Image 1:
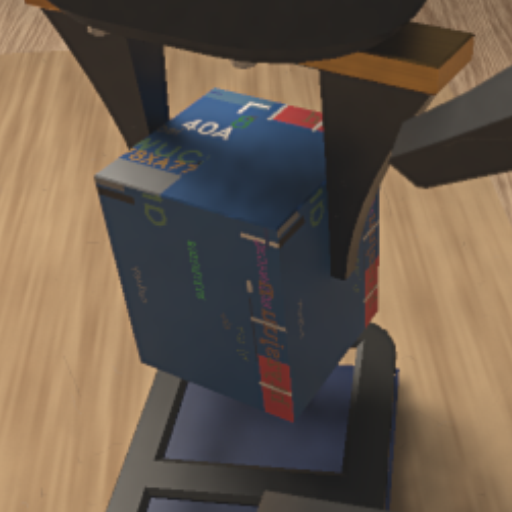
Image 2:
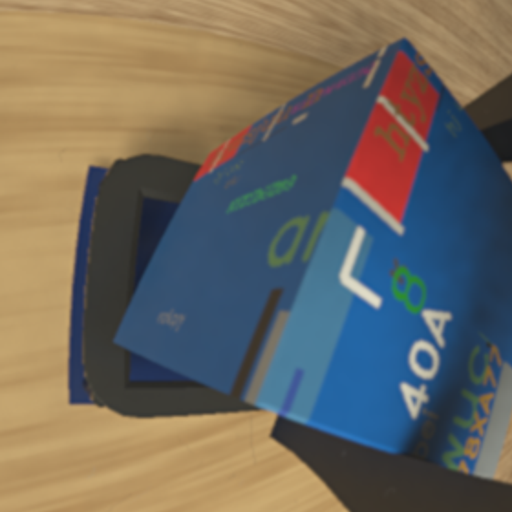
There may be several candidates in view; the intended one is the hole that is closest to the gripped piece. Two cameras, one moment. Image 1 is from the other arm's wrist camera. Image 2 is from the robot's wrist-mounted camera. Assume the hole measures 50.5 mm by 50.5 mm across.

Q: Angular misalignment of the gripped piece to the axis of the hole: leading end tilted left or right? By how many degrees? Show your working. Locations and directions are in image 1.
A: Leading end at (263, 337)
50 mm back along its center line: (246, 187)
If it were straight, that would be at (249, 189)
The difference has a component of 3.2 px left
At about 4.1 px/mm, that's 3.2 / 4.1 = 0.8 mm
Its tail end leans asin(0.8 / 50) = 1° that way, so its leading end points right
Answer: 1 degree right
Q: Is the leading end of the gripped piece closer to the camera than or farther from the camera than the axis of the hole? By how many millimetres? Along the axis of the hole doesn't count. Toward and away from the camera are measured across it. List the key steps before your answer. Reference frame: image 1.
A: Image 1: leading end at (263, 337), hole at (266, 396)
Image 2: leading end at (245, 290), hole at (217, 294)
Let g be the gap along the axis, d the offset away from image 1's camera, and s the offset to the right in image 1
s ≈ 0.8 mm
In image 1 it looks 17.0 mm out along the axis: 0.68 g + 0.73 d = 17.0
In image 2 it looks 6.9 mm out along the axis: 0.44 g - 0.89 d - 0.08 s = 6.9
Solving: g = 21.8 mm, d = 3.0 mm
Answer: 3.0 mm farther
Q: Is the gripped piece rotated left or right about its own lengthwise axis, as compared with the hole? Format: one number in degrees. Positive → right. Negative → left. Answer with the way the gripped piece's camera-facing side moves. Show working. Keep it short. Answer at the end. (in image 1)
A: Across its leading end, its midline runs from (192, 312) to (339, 364)
Matched to the hole, that would run from (178, 332) to (348, 341)
So it's rolled about 22° left
Answer: -22
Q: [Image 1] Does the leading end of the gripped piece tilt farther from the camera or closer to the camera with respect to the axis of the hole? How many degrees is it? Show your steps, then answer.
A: If it were straight, the gripped piece would be seen about 47° from end-on
It's seen about 48° from end-on
Its tail end leans 48 - 47 = 1° farther from the camera, so its leading end points closer to the camera
Answer: 1 degree closer
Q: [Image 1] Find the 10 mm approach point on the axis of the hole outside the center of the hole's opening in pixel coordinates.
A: (263, 373)
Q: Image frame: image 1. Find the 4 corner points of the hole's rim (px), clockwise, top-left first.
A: (201, 334), (357, 344), (341, 470), (162, 455)
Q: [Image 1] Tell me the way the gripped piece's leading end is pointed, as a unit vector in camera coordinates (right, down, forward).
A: [0.02, 0.74, 0.68]
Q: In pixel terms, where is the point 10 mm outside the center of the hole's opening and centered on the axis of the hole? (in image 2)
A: (233, 293)
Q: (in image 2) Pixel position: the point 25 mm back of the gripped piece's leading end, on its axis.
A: (308, 287)
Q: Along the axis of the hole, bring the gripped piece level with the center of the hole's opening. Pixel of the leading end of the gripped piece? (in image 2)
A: (208, 293)
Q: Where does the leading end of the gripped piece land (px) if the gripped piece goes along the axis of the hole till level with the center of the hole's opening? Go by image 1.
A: (267, 389)
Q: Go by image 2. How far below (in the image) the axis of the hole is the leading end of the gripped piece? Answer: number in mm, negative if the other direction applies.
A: -0.5
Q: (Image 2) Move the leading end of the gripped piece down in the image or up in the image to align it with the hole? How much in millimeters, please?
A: 0.5 mm down
